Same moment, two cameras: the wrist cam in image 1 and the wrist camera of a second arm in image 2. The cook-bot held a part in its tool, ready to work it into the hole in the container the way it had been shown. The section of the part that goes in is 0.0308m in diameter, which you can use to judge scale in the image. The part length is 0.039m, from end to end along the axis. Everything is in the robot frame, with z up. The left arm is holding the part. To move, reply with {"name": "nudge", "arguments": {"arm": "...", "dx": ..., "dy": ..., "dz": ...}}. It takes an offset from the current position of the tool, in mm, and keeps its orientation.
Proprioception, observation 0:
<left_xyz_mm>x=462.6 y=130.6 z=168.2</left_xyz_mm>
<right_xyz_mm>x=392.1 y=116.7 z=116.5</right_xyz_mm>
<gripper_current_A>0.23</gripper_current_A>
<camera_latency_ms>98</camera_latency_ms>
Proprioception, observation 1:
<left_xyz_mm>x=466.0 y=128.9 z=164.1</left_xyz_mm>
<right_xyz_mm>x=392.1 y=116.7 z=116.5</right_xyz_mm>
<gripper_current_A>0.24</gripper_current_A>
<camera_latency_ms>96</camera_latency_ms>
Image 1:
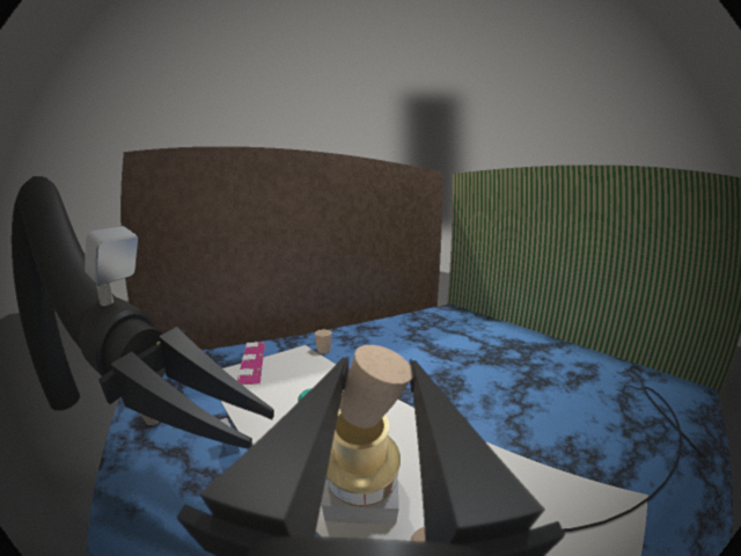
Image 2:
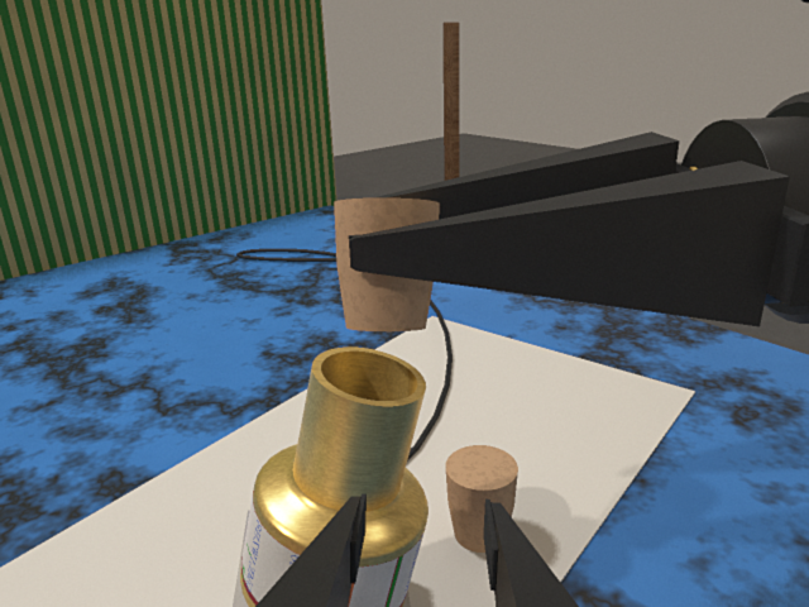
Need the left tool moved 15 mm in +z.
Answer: {"name": "nudge", "arguments": {"arm": "left", "dx": 0.0, "dy": 0.0, "dz": 15.0}}
